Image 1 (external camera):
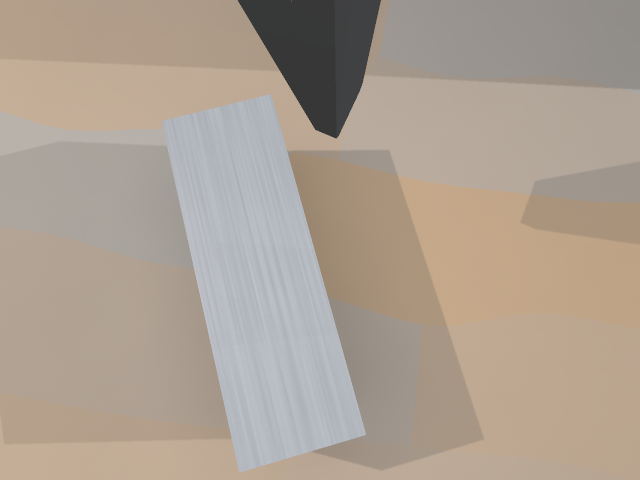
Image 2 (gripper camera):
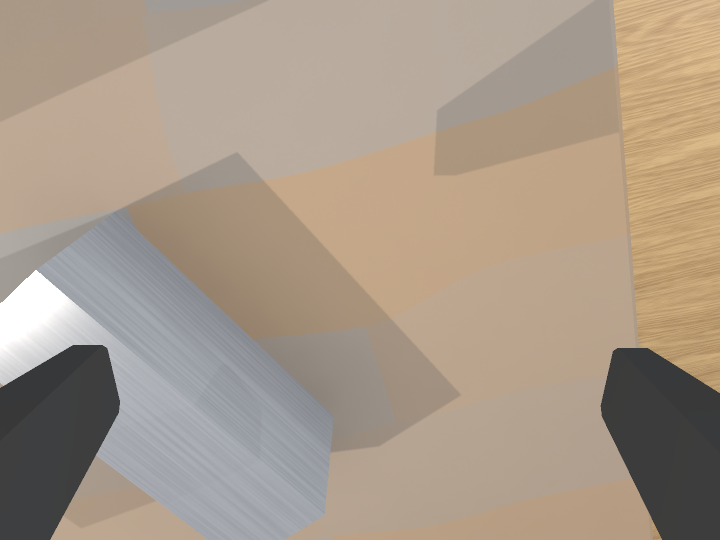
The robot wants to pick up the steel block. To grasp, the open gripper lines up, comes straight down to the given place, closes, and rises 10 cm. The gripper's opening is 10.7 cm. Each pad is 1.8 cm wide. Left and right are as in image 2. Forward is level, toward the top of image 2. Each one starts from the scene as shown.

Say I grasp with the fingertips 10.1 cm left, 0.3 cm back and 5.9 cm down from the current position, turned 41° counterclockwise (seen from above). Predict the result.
It swings in the fingers, since they grip too far from its center of mass.

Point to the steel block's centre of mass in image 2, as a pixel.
(179, 388)

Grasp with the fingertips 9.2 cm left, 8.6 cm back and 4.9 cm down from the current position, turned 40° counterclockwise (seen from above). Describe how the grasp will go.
A finger hits the steel block on the way in.

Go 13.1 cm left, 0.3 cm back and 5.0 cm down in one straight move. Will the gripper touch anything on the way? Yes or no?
Yes
